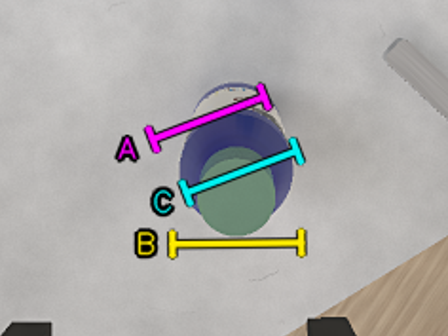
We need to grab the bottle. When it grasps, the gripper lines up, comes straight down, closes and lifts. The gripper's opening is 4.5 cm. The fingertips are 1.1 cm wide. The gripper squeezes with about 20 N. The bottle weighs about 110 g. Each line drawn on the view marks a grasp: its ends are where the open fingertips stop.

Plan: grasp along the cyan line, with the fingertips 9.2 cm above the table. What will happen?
It's held firmly, and lifts cleanly.
